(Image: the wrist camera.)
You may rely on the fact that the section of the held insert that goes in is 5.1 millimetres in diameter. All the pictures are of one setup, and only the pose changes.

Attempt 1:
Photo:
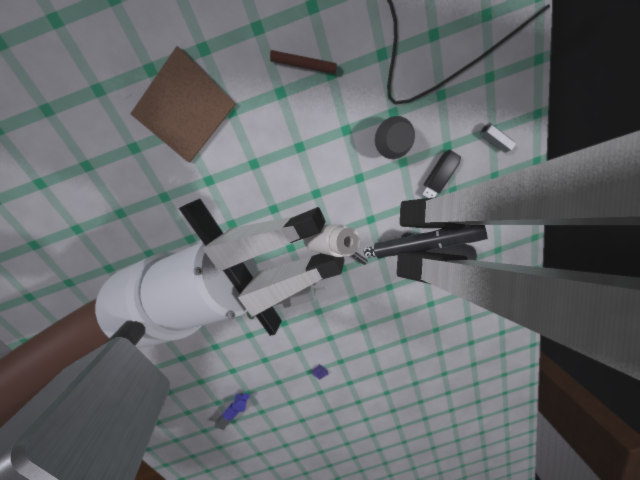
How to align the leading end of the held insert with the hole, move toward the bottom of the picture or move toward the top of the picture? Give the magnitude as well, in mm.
up, 4.1 mm
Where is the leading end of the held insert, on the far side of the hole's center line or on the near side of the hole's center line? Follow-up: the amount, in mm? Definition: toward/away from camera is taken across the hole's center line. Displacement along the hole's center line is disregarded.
far side, 2.7 mm
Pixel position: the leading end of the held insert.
(365, 252)
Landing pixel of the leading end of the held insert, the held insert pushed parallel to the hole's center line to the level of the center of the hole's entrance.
(351, 250)
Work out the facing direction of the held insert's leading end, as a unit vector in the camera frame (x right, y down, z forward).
[-0.84, 0.20, 0.50]

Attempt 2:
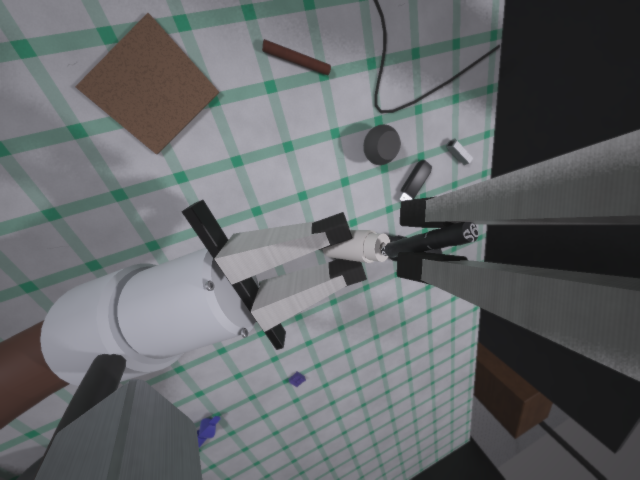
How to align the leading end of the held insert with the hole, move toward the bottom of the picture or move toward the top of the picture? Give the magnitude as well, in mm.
up, 1.7 mm
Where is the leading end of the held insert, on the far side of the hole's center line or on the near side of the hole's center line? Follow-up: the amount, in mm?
far side, 0.3 mm
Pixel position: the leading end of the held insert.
(385, 251)
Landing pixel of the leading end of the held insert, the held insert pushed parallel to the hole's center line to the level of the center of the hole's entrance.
(383, 251)
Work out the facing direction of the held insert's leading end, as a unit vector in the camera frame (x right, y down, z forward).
[-0.34, 0.17, 0.93]

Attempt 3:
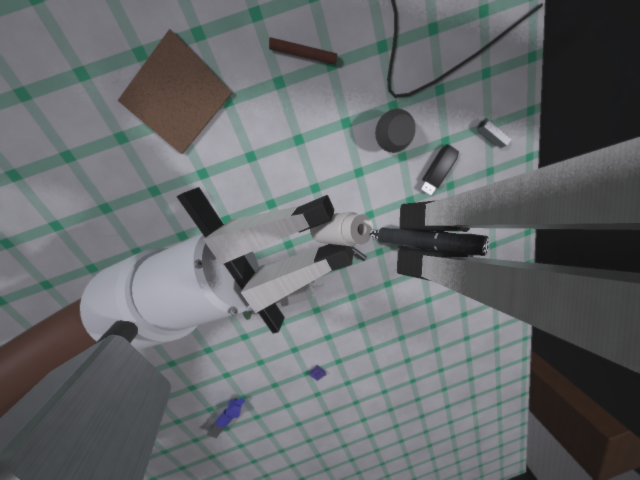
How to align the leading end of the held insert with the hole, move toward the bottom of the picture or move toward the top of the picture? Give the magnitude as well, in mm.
up, 2.2 mm
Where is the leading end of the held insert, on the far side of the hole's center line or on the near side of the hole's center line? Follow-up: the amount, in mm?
far side, 5.5 mm
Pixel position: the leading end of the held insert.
(372, 234)
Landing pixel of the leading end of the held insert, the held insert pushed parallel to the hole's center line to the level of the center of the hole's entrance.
(370, 234)
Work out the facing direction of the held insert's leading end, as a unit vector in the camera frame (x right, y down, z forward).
[-0.66, -0.11, 0.74]

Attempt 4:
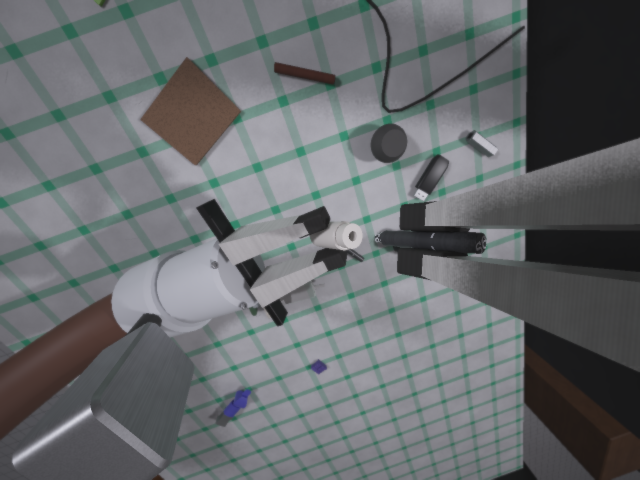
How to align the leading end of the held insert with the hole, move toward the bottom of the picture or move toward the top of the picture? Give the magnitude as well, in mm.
0.0 mm
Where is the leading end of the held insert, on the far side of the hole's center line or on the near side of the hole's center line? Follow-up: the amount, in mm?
0.0 mm
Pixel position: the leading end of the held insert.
(377, 237)
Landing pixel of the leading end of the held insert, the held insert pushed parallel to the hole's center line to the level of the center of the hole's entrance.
(352, 236)
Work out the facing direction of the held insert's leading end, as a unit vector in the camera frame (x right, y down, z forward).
[-0.53, -0.06, 0.85]

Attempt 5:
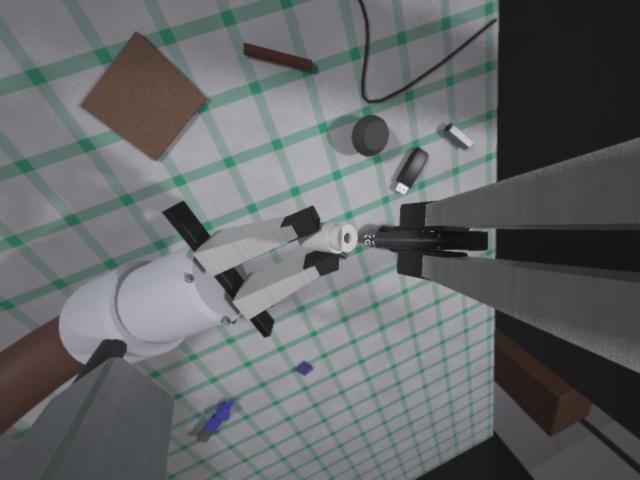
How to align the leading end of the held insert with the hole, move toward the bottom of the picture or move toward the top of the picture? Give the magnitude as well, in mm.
up, 0.2 mm
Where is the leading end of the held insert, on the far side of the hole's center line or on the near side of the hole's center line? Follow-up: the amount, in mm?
near side, 1.6 mm
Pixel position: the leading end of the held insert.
(365, 239)
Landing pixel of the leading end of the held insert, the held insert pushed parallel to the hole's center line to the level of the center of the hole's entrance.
(345, 238)
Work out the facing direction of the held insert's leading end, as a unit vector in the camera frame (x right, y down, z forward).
[-0.84, -0.02, 0.55]

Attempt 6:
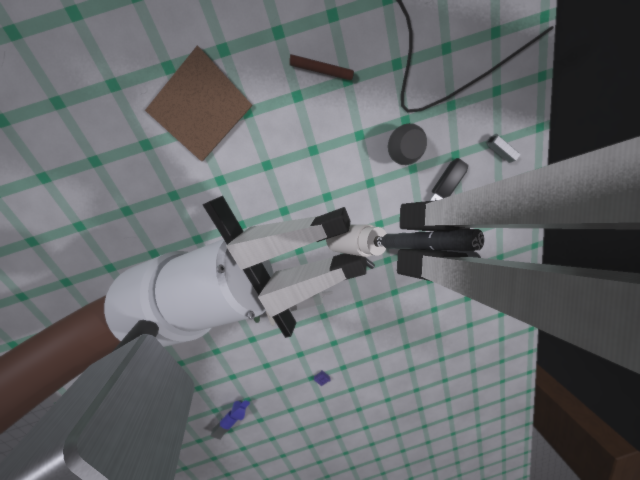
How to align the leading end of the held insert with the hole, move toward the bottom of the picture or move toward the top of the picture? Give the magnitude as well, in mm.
0.0 mm
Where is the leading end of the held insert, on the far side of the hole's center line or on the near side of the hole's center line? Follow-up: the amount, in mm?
0.0 mm
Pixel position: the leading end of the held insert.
(380, 241)
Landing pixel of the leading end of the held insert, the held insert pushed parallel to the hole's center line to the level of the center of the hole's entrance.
(377, 241)
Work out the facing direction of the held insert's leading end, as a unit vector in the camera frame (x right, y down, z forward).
[-0.46, 0.01, 0.89]

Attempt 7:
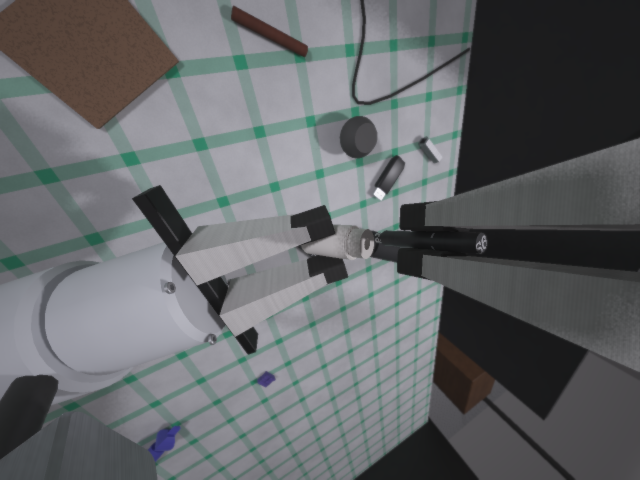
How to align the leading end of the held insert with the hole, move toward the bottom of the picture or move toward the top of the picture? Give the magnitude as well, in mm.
down, 3.6 mm
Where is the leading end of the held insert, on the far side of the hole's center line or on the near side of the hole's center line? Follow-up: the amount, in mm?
far side, 6.9 mm
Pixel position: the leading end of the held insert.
(377, 237)
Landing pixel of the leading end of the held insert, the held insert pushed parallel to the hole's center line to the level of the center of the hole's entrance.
(374, 237)
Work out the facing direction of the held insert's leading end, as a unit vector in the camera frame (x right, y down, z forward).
[-0.53, -0.06, 0.85]

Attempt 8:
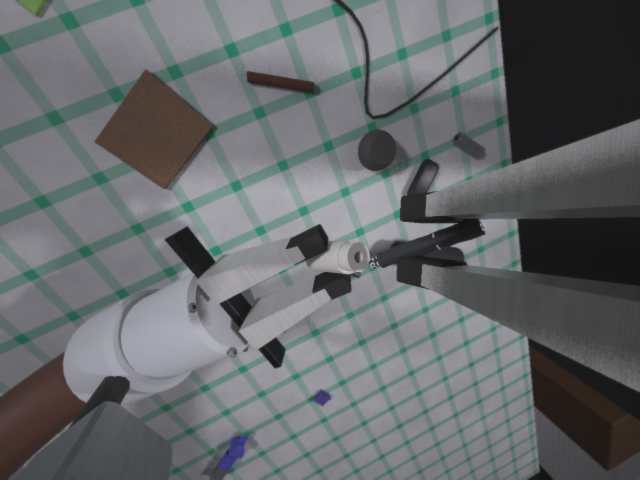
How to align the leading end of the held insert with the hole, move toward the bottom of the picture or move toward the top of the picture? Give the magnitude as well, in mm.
up, 3.0 mm
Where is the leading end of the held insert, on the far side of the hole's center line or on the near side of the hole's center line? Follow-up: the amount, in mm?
far side, 4.9 mm
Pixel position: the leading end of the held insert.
(371, 263)
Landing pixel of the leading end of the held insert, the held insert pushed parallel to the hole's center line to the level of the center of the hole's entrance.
(366, 263)
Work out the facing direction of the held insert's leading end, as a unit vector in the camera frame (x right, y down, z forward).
[-0.70, 0.34, 0.62]
